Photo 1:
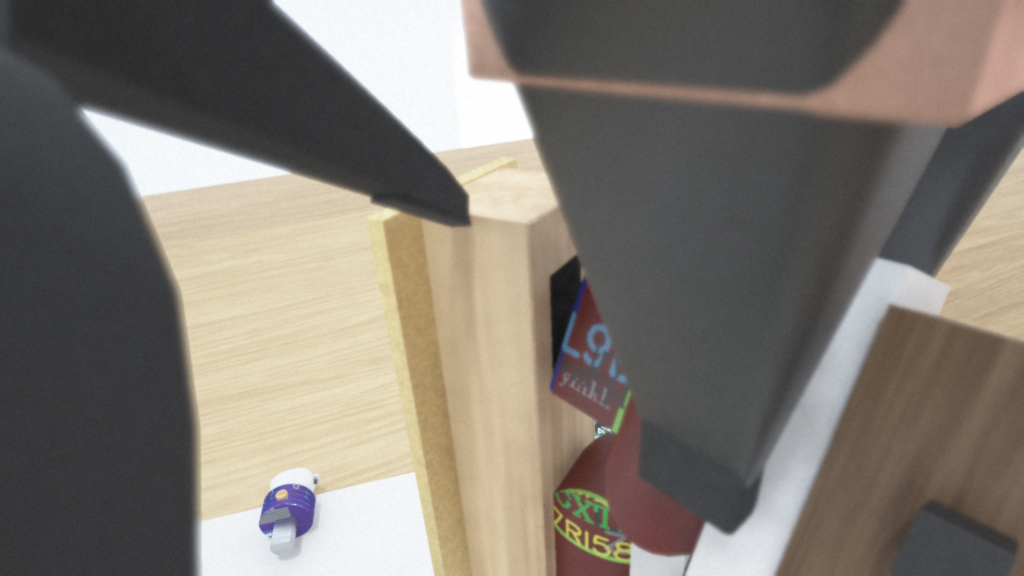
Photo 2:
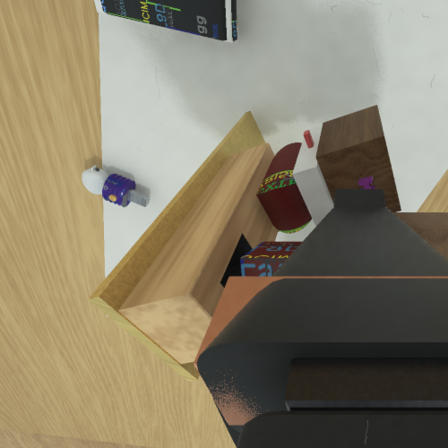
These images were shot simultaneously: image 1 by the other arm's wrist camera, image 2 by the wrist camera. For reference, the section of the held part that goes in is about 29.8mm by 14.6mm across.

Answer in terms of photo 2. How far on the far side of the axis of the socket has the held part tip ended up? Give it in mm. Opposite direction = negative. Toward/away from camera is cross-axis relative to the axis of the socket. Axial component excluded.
0
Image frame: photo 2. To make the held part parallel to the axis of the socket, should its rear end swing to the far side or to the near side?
near side
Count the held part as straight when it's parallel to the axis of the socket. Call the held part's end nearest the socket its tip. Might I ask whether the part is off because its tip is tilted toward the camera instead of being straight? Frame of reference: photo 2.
Yes
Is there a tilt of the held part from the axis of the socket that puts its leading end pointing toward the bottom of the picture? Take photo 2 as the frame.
no
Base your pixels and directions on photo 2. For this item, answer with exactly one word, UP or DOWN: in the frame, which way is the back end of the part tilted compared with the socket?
DOWN
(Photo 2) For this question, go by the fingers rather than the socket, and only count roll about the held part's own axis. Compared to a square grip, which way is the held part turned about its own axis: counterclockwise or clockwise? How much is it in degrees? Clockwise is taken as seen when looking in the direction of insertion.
clockwise, 25°
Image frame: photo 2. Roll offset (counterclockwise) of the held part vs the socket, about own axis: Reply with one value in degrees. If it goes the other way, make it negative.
-25
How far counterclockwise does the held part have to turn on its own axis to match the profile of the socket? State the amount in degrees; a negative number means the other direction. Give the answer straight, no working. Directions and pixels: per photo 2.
25
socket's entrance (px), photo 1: [567, 323]
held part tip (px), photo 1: [587, 327]
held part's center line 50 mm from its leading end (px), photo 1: [819, 439]
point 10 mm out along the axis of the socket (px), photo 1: [608, 333]
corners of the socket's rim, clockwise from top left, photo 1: [549, 276], [581, 249], [581, 361], [553, 395]
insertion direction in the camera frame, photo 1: [-0.85, -0.20, 0.49]
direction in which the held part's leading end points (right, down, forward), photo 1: [-0.65, -0.32, 0.69]
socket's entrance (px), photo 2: [242, 269]
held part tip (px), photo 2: [253, 266]
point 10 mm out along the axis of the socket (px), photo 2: [264, 264]
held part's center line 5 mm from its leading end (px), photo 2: [265, 266]
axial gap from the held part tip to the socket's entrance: 5 mm
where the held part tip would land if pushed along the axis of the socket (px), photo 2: [241, 269]
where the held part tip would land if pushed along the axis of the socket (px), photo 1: [567, 322]
